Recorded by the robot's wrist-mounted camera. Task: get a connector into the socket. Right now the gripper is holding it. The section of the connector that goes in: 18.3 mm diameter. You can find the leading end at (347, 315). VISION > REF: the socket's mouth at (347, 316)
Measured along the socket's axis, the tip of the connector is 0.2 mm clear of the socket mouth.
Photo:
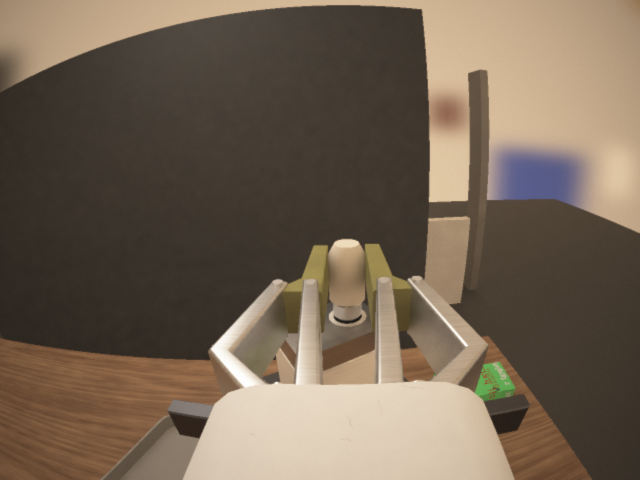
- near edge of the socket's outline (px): (347, 323)
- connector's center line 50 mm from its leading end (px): (346, 243)
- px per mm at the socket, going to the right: 1.5
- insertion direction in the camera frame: [0.05, 0.94, 0.33]
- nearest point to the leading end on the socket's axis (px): (347, 315)
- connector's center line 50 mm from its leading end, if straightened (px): (345, 243)
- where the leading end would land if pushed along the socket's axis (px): (347, 315)
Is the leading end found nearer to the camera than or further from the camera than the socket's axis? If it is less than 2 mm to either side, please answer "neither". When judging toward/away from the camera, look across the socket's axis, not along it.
neither
